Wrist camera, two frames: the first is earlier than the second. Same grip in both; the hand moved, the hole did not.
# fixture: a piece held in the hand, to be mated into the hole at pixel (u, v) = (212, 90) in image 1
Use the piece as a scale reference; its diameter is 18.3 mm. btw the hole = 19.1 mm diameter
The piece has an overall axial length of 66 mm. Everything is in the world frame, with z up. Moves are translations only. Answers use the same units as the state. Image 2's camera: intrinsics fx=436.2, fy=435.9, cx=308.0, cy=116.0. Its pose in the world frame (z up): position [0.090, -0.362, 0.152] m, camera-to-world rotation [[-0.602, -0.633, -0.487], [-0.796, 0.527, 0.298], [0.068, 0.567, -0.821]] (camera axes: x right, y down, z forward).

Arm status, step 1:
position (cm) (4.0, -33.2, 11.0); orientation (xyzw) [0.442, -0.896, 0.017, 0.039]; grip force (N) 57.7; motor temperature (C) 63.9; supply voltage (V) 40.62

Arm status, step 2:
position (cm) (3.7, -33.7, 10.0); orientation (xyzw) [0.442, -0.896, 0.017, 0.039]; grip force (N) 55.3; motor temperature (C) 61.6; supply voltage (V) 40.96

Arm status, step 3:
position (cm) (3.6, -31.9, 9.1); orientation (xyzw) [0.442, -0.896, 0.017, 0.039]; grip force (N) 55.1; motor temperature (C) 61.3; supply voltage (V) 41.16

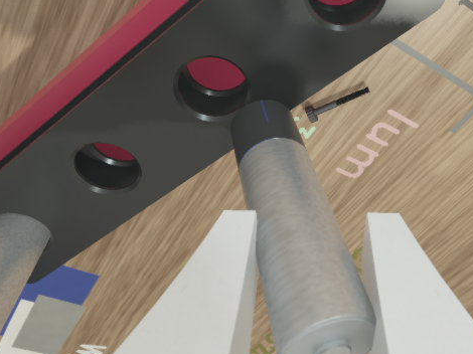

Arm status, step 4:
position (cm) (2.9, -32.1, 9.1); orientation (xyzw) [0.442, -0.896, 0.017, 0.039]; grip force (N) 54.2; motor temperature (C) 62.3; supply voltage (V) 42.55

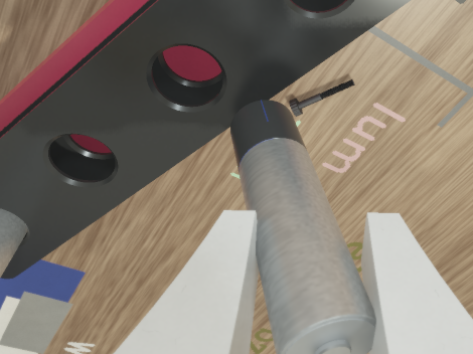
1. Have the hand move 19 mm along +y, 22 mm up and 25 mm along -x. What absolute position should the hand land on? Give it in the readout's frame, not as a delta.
(0.4, -30.2, 11.3)

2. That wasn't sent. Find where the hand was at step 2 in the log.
(3.7, -33.7, 10.0)
